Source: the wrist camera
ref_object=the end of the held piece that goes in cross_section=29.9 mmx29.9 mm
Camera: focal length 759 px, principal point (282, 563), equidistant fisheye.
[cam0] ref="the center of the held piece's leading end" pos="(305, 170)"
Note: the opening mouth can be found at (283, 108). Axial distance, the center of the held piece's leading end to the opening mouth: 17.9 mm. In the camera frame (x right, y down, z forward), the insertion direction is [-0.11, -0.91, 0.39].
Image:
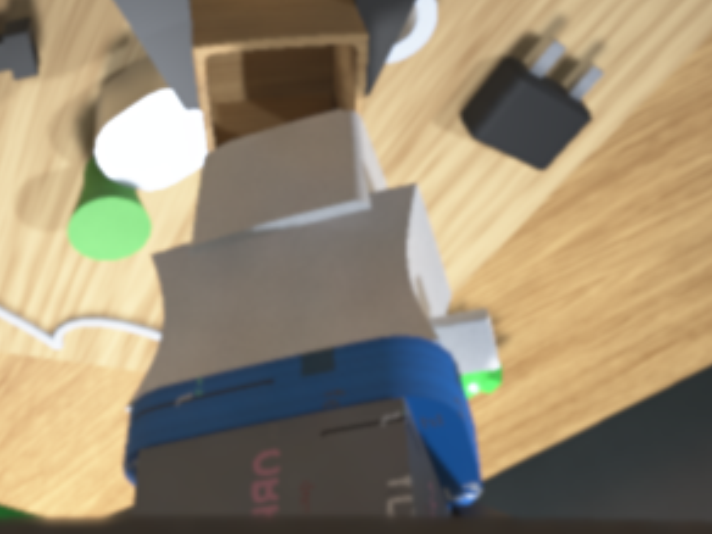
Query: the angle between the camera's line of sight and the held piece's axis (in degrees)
37
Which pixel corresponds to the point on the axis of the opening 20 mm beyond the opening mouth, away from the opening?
(294, 162)
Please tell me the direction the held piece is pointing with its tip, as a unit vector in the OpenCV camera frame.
[0.02, -0.92, 0.39]
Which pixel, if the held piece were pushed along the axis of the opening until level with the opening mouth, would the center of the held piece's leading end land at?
(294, 121)
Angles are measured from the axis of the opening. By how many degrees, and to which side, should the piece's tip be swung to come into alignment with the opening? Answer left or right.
7 degrees, left
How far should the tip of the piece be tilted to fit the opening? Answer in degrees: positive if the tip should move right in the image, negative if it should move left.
-7°
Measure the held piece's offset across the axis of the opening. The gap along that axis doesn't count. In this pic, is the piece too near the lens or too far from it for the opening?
Too far
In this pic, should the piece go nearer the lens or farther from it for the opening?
Nearer
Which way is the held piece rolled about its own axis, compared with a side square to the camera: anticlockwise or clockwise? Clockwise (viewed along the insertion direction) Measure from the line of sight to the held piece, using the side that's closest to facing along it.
Anticlockwise
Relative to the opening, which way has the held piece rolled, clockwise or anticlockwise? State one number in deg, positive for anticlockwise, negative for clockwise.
19
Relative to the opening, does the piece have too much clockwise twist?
No.
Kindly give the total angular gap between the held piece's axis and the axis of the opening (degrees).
7
